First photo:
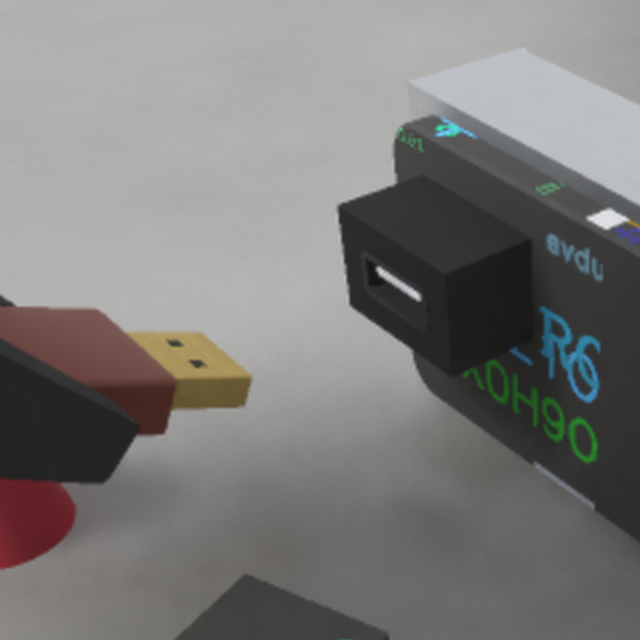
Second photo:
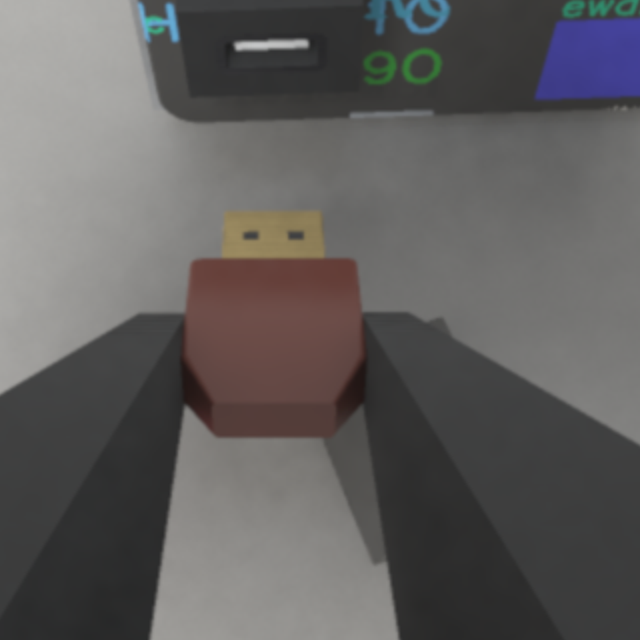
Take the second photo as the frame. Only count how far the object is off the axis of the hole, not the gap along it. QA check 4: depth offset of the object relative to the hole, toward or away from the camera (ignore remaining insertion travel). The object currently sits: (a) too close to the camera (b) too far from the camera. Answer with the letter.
b

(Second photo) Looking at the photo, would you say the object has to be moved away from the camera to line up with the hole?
No

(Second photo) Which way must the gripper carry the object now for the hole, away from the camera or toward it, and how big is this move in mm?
Toward the camera, 1.1 mm.

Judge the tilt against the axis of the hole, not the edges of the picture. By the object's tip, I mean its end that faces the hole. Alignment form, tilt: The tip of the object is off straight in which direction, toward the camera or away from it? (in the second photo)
The tip is off straight by 24° away from the camera.

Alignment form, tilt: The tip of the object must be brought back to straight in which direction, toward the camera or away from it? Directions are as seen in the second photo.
The tip must be brought back 24° toward the camera.

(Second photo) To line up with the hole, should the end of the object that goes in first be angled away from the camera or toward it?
toward
